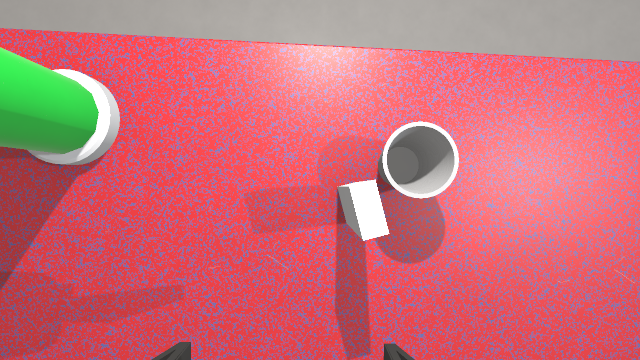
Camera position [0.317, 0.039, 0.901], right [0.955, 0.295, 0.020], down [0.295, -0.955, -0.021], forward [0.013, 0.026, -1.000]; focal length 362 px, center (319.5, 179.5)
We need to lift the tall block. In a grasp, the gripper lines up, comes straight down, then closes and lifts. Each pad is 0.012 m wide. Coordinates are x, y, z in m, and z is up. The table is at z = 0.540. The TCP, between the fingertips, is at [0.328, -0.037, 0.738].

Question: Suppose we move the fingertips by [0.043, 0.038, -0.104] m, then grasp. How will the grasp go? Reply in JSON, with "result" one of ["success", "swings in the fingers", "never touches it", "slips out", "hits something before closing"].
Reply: {"result": "never touches it"}

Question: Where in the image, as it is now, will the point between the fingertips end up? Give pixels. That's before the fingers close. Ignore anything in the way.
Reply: [368, 258]
